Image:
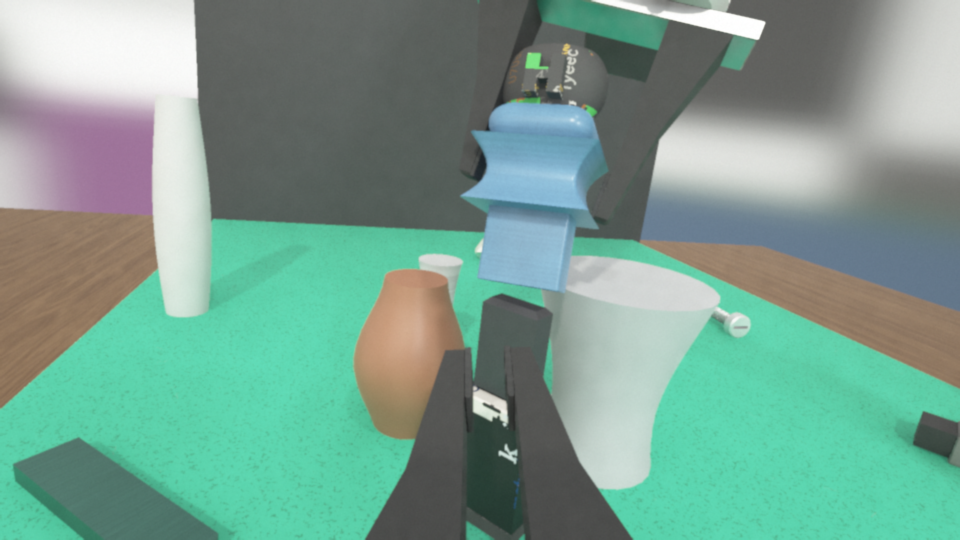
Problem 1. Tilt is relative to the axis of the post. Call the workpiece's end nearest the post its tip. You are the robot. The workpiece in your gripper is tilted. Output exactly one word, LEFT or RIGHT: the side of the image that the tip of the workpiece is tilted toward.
LEFT
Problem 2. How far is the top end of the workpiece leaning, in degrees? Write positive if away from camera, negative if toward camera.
+18°
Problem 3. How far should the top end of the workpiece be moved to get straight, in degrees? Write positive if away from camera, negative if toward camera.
-18°
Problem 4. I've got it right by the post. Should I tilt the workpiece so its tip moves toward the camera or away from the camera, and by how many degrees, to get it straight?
Tip away from the camera, 18°
